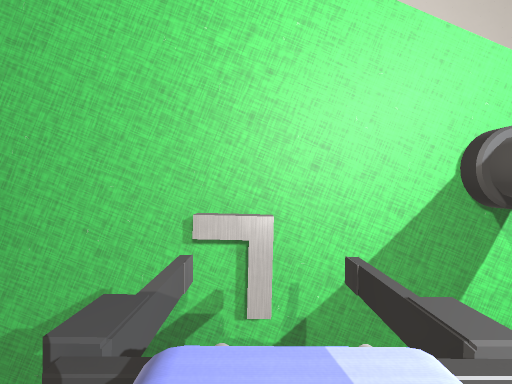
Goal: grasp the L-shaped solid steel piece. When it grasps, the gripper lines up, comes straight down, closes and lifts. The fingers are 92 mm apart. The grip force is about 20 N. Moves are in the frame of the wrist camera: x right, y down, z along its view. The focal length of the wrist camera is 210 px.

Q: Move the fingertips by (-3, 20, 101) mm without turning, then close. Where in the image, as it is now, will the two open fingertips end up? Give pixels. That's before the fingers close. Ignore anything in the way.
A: (217, 253) and (302, 253)

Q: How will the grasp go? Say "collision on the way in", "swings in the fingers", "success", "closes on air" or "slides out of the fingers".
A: success

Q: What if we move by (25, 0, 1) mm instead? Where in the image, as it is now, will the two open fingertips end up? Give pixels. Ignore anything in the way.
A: (234, 267) and (384, 269)

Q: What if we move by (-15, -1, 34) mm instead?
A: (186, 250) and (306, 251)

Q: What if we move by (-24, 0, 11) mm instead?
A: (162, 261) and (301, 263)

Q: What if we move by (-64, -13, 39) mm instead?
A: (126, 234) and (243, 235)
